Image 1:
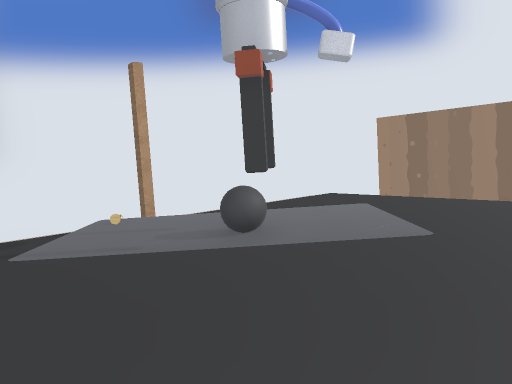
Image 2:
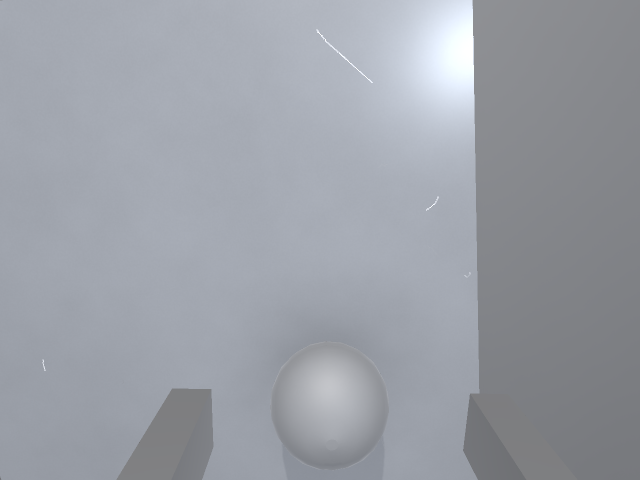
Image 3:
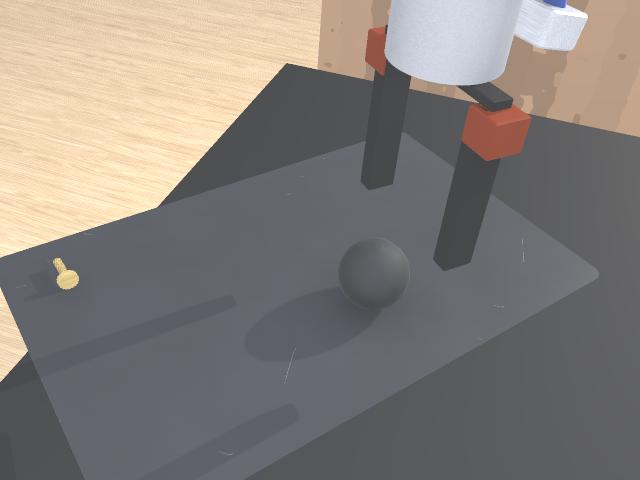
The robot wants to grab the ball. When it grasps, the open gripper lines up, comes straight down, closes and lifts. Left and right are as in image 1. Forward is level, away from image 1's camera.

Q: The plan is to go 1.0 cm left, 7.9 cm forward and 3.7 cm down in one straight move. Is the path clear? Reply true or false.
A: false
